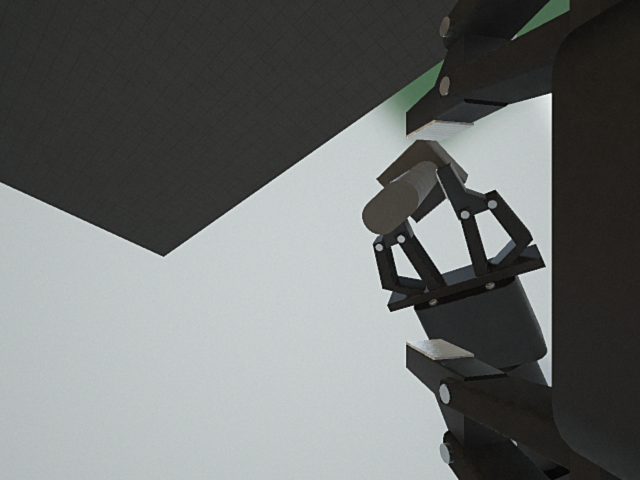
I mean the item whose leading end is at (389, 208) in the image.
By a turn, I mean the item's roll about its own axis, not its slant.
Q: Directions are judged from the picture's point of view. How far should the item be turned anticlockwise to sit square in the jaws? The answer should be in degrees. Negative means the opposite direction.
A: -18

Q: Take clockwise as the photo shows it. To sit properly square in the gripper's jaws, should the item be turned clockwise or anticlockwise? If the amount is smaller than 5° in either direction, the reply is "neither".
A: Clockwise

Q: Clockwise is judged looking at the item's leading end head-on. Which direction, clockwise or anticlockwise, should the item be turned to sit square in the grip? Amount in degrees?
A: Clockwise, 18°

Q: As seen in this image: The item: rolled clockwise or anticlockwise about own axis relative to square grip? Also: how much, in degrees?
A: Anticlockwise, 18°
